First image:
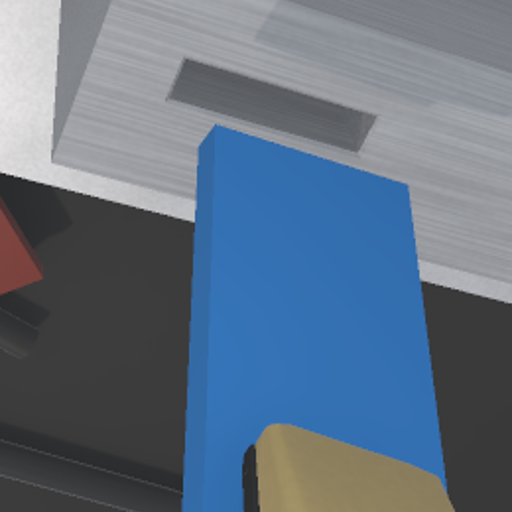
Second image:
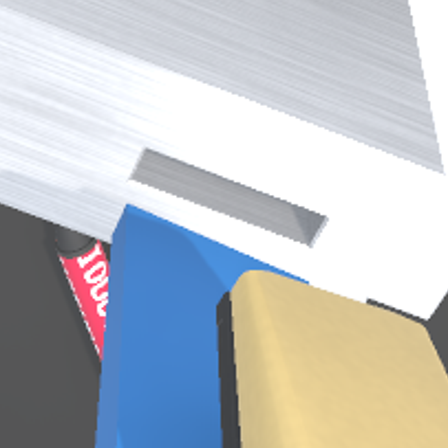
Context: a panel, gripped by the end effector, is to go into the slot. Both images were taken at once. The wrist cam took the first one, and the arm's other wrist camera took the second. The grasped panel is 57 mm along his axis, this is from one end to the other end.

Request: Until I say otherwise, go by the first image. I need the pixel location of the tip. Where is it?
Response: [305, 164]
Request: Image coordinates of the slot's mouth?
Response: [275, 109]
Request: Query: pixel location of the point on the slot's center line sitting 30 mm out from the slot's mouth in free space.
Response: [337, 301]
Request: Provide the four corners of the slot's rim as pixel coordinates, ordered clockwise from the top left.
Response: [186, 60], [378, 118], [358, 155], [169, 100]
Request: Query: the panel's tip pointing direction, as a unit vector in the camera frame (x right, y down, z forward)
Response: [0.02, -0.75, 0.67]
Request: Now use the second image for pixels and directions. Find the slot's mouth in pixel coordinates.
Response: [228, 200]
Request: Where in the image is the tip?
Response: [210, 257]
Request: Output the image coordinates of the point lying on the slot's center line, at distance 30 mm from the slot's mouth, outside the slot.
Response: [209, 426]
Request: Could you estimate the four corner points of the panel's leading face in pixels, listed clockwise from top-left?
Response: [127, 202], [308, 280], [293, 312], [111, 234]
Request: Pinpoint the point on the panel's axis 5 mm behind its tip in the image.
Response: [214, 277]
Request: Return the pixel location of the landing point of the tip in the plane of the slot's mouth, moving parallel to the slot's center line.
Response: [217, 195]
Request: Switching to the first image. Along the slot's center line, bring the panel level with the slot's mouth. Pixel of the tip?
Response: [287, 112]
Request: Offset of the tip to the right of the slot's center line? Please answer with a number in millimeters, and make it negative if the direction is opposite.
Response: 1
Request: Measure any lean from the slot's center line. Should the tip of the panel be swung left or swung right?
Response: It should be swung left.
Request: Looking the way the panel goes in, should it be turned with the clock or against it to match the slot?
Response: Against it
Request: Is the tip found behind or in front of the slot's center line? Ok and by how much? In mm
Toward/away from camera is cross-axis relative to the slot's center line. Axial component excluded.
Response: 1 mm behind
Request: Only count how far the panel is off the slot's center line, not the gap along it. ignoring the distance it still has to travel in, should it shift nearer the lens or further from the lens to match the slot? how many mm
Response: nearer the lens, 1 mm
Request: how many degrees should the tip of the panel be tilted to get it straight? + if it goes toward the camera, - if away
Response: -17.0°
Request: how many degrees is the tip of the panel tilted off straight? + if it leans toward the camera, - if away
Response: +17.0°
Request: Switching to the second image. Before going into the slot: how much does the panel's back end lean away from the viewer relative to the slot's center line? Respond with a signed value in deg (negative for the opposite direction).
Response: -20.4
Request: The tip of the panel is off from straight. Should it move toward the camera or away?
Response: toward
